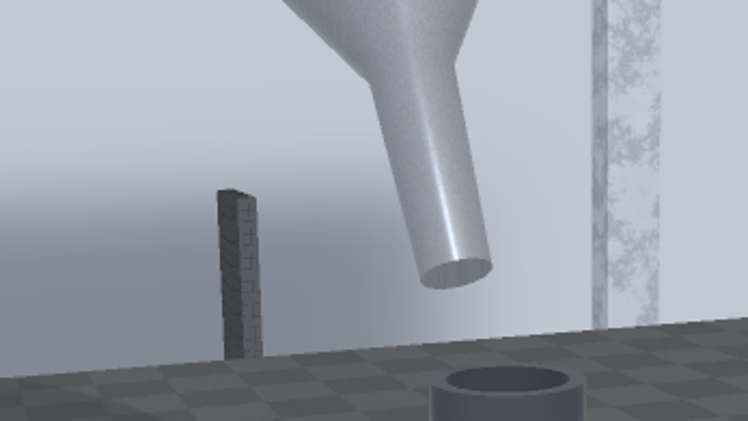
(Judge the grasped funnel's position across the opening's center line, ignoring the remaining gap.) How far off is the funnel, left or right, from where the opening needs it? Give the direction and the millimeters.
7.3 mm left
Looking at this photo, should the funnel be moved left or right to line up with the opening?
It should be moved right.
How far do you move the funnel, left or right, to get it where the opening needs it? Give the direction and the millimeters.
7.3 mm right
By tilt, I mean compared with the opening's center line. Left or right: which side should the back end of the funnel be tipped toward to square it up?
Right
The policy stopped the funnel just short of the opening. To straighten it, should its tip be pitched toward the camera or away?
Its tip should be pitched away from the camera.
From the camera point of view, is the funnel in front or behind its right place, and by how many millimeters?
Behind, 4.4 mm
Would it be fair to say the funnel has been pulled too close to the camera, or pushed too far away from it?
pushed
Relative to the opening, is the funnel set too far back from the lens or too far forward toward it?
Too far back from the lens, 4.4 mm.
